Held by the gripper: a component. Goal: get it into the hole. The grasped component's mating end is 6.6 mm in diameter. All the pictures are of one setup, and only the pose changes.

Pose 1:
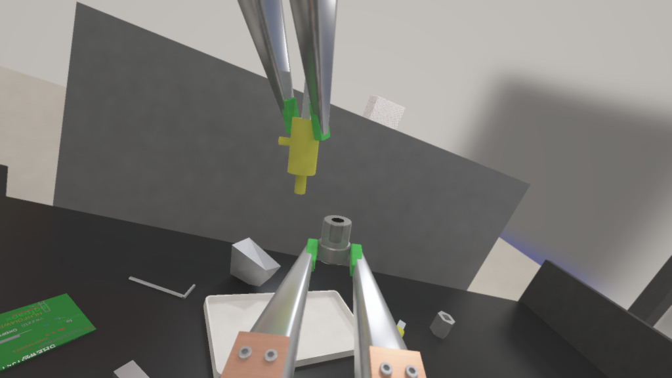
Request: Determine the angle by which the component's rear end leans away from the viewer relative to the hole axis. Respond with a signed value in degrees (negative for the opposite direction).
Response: 0
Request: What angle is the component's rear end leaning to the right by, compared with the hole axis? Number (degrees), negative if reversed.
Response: 0
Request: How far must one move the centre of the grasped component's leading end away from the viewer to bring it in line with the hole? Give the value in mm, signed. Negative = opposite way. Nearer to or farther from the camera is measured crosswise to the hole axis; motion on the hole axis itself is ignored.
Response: -12.8
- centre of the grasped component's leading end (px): (299, 192)
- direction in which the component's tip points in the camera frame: [-0.13, 0.96, 0.26]

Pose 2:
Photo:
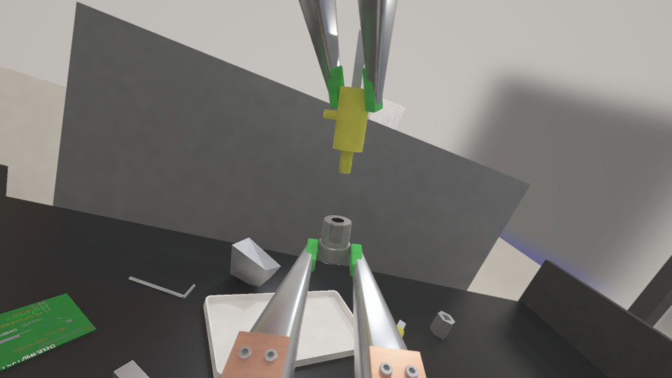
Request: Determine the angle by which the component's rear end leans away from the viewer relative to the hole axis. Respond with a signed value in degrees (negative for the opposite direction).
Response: 0
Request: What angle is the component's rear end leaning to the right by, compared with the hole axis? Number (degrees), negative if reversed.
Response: 0
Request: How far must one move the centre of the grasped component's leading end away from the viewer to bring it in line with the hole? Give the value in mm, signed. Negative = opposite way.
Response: 0.0
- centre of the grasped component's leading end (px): (344, 172)
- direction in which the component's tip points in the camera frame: [-0.13, 0.96, 0.26]

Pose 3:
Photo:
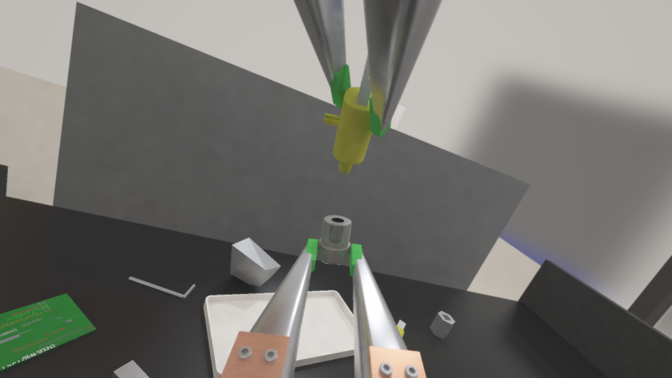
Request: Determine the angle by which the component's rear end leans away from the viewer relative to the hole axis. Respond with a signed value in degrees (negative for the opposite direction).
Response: -34
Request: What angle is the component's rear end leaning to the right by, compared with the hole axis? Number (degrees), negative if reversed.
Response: 5
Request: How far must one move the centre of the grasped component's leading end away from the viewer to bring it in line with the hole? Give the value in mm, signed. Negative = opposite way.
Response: 2.6
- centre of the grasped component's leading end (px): (344, 169)
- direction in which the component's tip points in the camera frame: [-0.15, 0.63, 0.76]

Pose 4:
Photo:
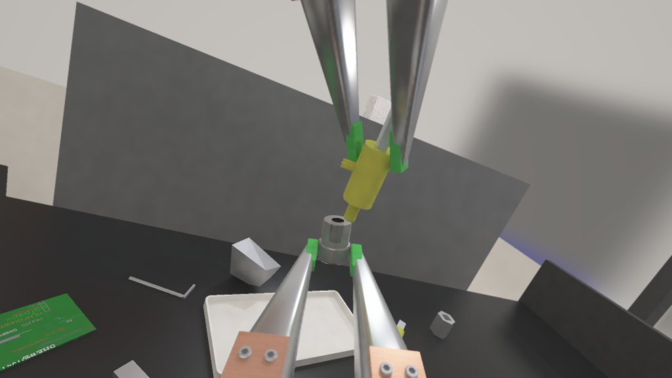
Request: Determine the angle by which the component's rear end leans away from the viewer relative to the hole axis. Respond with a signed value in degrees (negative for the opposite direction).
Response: -10
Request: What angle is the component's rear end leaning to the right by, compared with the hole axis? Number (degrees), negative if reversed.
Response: 13
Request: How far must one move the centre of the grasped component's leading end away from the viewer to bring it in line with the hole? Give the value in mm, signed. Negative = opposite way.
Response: 5.1
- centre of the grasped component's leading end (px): (348, 218)
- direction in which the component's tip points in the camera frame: [-0.33, 0.84, 0.42]

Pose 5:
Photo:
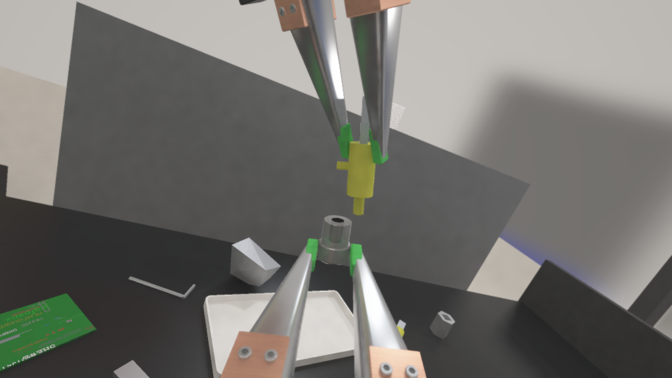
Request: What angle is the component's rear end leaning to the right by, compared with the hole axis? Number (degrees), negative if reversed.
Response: -4
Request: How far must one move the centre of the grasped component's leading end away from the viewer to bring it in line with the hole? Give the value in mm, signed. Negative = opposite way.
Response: -16.2
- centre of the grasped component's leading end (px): (358, 213)
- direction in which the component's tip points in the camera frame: [-0.05, 0.97, 0.26]

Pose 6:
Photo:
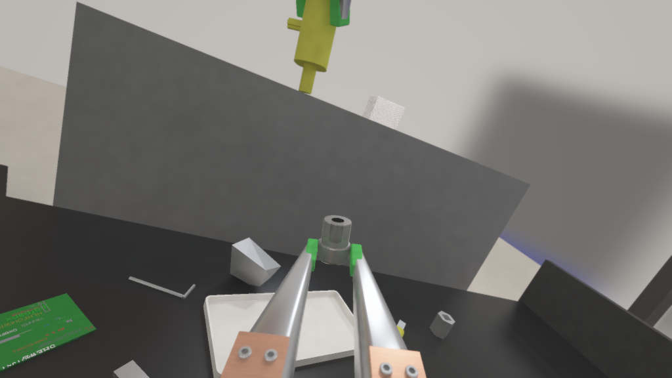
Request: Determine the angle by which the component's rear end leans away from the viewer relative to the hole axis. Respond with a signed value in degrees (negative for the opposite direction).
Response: 4
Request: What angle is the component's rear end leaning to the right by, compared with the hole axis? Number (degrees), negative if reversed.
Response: 7
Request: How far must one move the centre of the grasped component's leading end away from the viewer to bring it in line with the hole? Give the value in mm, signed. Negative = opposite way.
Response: 3.5
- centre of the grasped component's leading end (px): (304, 92)
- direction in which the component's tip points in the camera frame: [-0.24, 0.96, 0.17]

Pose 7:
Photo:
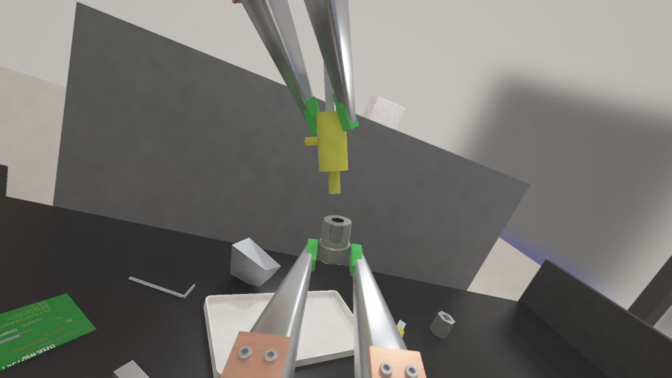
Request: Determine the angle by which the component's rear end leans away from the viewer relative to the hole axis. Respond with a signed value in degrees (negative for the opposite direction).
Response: 9
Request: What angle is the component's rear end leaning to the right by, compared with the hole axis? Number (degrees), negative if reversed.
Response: -10
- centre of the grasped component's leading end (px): (334, 193)
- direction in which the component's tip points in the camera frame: [0.05, 0.99, 0.10]

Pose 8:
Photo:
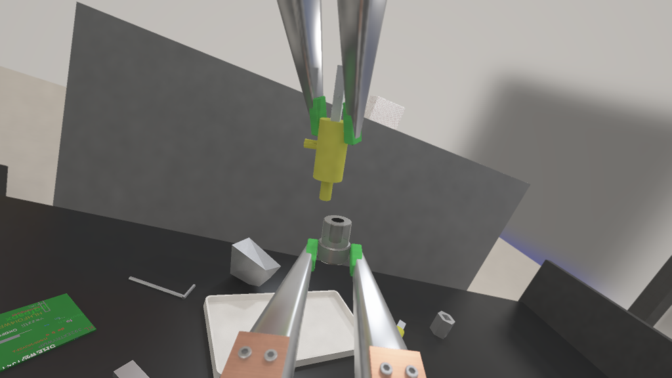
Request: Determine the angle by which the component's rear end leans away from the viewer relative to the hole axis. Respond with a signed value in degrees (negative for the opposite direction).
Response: -4
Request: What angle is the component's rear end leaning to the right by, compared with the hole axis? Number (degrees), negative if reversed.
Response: 1
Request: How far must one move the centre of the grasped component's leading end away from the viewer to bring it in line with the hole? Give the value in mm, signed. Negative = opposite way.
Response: -0.2
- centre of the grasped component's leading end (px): (324, 198)
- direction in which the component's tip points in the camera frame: [-0.14, 0.94, 0.32]
